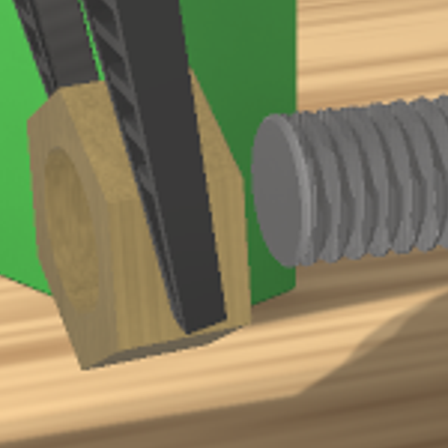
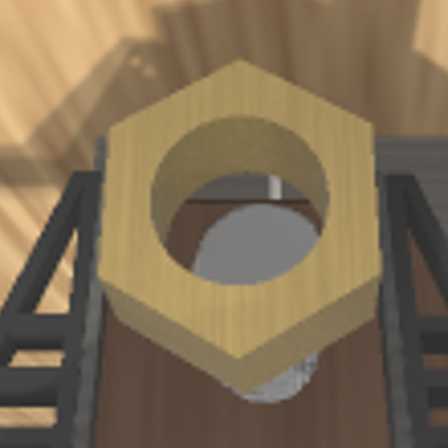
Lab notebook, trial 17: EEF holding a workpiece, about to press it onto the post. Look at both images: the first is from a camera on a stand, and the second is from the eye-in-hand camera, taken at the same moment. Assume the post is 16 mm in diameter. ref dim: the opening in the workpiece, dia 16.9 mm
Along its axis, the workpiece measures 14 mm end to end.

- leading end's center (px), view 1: (201, 206)
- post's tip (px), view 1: (275, 191)
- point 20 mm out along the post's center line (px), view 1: (84, 213)
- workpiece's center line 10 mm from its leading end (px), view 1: (105, 225)
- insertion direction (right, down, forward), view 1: [0.96, -0.08, 0.27]
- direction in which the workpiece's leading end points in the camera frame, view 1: [0.95, -0.15, 0.29]
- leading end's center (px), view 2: (245, 247)
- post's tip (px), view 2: (263, 269)
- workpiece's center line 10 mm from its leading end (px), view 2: (241, 211)
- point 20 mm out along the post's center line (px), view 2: (263, 212)
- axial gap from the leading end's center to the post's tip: 8.5 mm
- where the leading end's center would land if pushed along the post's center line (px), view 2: (246, 270)
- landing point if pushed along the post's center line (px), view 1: (282, 197)
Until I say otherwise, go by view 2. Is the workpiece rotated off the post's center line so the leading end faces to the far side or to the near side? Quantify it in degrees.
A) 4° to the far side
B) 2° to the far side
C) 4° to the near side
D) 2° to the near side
C
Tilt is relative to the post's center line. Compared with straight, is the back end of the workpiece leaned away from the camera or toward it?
Away from the camera
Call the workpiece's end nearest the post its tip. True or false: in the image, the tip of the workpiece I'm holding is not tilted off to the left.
True
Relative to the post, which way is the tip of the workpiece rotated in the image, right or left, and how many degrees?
Right, 2 degrees
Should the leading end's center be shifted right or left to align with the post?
right
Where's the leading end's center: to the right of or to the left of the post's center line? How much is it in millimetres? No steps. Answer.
left, 1.8 mm
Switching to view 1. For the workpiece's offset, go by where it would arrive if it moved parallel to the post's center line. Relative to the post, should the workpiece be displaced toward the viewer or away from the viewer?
Away from the viewer
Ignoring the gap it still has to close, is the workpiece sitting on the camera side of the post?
Yes
